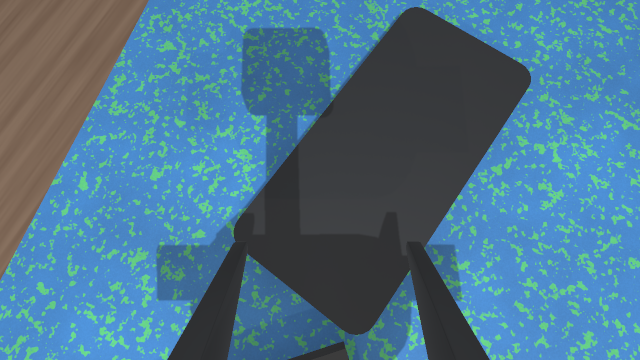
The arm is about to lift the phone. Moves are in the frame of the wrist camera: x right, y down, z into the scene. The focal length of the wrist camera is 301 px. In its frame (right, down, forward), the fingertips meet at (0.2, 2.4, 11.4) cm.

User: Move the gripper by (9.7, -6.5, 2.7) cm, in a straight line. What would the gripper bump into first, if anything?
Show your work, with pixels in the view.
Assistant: Path of the gripper's tip: (326, 244) to (534, 91)
Height above the table: 3.3 cm to 2.0 cm
Nothing is in the way.
Answer: Nothing

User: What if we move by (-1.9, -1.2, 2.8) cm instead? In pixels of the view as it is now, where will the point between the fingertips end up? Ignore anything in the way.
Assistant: (283, 205)

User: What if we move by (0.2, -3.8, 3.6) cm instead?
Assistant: (329, 152)

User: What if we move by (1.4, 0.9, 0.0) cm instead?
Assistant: (363, 268)

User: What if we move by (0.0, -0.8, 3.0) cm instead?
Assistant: (324, 215)
